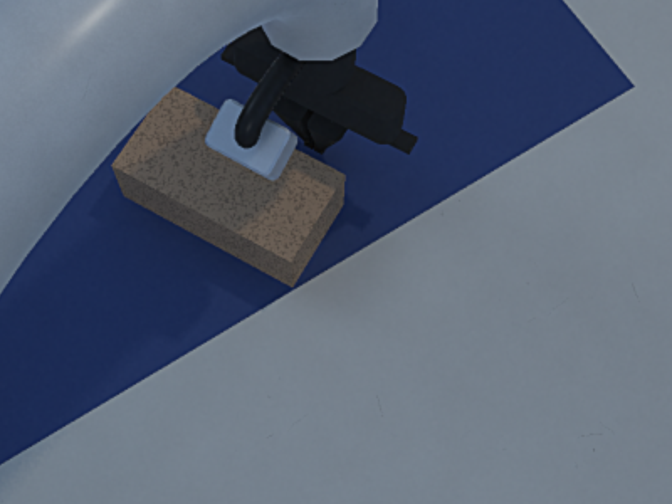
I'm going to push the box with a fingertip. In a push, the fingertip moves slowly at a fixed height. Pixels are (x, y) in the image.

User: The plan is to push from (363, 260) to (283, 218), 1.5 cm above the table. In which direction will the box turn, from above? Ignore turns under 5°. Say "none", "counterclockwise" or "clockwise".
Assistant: none
